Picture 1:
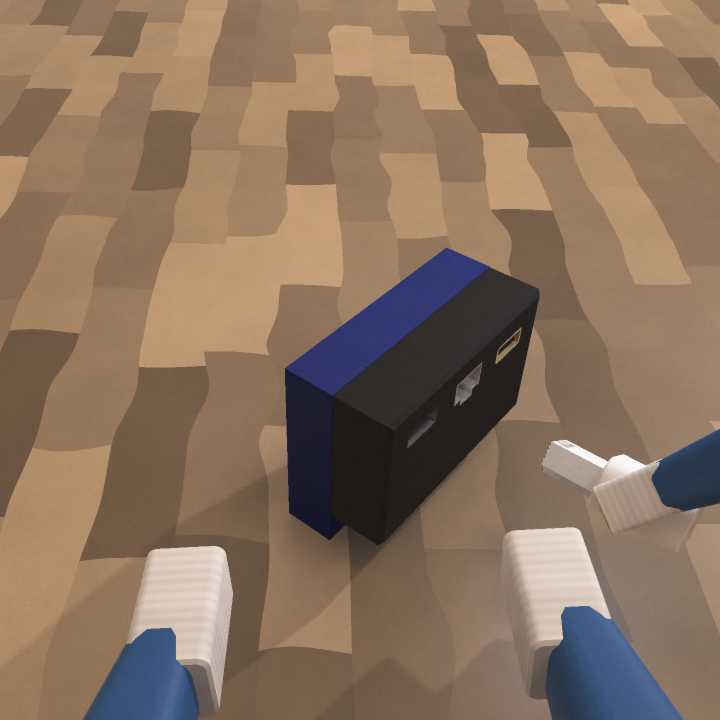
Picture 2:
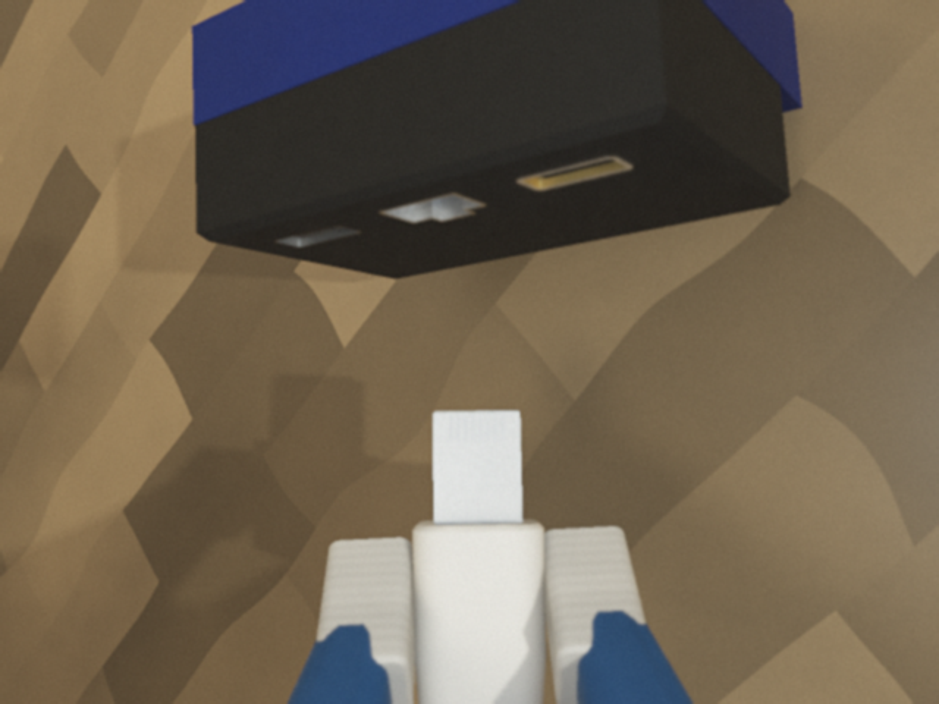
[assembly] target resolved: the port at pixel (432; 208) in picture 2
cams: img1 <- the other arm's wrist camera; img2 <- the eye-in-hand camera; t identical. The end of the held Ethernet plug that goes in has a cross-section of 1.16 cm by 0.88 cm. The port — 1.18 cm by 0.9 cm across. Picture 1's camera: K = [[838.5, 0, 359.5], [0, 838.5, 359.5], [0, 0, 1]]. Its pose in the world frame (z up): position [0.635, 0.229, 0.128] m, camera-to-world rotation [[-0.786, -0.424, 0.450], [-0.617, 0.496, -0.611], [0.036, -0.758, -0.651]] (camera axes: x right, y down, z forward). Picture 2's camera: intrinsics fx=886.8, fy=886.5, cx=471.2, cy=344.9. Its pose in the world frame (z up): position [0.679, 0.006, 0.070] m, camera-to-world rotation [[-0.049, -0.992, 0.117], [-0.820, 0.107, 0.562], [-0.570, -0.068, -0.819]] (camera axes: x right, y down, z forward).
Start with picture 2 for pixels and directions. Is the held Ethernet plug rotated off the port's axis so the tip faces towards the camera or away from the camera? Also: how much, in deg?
0°
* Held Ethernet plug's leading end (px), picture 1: [553, 451]
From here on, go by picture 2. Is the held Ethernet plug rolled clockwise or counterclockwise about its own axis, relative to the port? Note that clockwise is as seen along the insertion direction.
Clockwise
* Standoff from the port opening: 27.3 mm
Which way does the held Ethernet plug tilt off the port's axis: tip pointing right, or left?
Right
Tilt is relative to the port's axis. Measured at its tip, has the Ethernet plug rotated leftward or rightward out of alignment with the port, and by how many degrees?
Rightward, 2°
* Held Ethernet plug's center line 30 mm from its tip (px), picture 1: [661, 509]
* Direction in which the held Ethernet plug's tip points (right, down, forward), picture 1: [-0.77, -0.42, 0.48]
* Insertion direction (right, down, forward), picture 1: [-0.79, -0.42, 0.45]
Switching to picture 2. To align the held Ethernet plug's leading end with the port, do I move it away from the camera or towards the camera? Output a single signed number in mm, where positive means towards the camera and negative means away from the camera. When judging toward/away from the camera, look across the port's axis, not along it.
6.2
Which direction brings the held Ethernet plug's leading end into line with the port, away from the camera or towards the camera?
Towards
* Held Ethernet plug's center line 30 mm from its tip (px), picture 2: [479, 636]
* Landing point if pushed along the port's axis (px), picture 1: [464, 404]
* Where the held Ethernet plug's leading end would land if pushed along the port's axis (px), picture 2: [466, 219]
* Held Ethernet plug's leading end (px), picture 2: [476, 412]
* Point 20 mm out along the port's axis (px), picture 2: [439, 356]
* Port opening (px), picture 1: [468, 384]
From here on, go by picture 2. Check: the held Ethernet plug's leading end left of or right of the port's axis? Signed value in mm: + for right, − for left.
4.6
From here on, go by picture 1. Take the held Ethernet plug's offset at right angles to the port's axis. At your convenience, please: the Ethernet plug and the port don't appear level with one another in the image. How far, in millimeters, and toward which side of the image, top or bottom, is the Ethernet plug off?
Toward the bottom, 5.4 mm
